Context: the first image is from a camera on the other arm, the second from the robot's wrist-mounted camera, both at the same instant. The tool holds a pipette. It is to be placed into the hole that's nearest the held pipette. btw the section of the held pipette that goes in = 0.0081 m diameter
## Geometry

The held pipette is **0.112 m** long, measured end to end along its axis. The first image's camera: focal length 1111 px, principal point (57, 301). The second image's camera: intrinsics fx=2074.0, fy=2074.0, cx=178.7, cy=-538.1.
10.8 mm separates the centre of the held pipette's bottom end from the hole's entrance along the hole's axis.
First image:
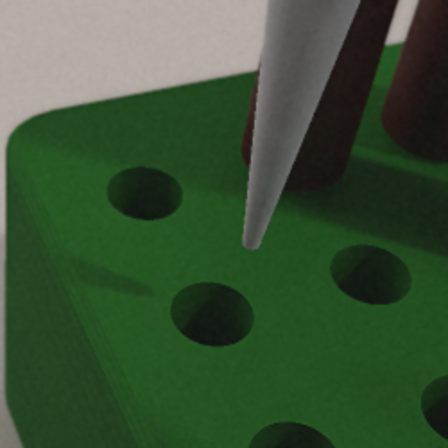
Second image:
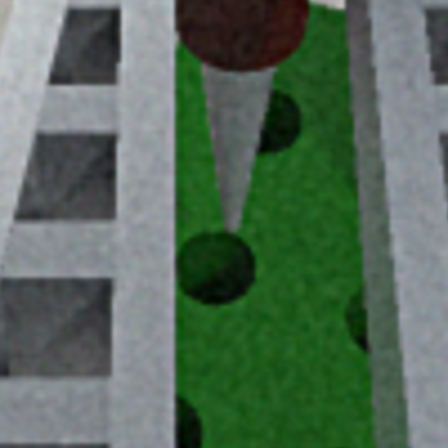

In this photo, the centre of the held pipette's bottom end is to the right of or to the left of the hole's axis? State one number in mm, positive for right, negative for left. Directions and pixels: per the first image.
2.1
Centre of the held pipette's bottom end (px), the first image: (250, 243)
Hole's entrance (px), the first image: (212, 313)
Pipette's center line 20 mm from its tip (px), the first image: (294, 72)
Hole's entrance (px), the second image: (215, 267)
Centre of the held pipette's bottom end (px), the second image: (231, 224)
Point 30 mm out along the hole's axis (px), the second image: (218, 99)
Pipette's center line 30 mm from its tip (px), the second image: (239, 44)
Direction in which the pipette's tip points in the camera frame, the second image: [-0.01, 0.78, 0.63]
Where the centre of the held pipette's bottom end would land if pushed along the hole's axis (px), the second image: (229, 281)
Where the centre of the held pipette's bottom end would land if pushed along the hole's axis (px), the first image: (232, 316)

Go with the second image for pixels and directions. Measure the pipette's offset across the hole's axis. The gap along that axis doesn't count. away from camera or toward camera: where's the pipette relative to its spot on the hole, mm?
toward camera, 1.5 mm
